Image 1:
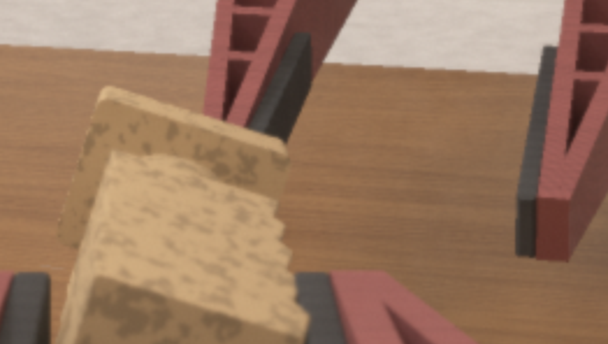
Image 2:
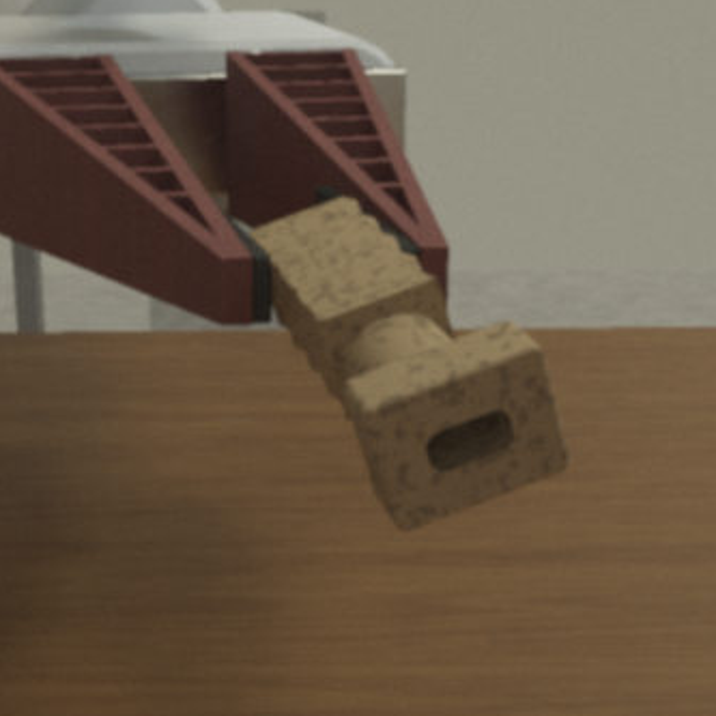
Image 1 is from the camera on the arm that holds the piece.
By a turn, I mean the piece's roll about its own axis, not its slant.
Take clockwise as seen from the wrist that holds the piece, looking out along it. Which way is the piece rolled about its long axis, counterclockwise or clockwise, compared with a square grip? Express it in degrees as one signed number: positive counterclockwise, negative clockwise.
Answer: -18
